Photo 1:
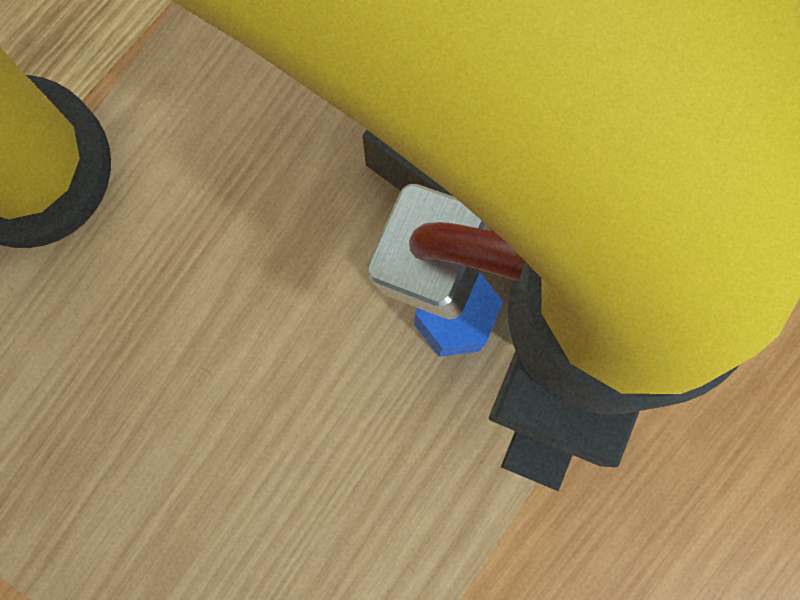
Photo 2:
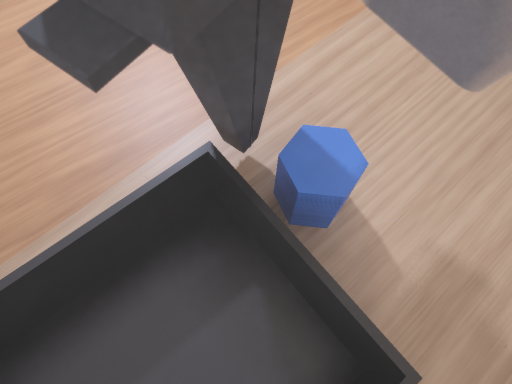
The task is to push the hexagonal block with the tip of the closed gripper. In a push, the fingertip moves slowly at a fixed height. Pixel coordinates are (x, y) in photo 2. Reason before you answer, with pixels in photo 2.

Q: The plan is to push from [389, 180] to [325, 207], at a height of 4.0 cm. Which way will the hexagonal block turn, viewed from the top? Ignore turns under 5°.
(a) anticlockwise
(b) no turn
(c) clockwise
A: Center of mass: [315, 179]
Looking along the push, its line passes 2.1 cm left of the center of mass.
Pushing on the left turns it clockwise.
Answer: c
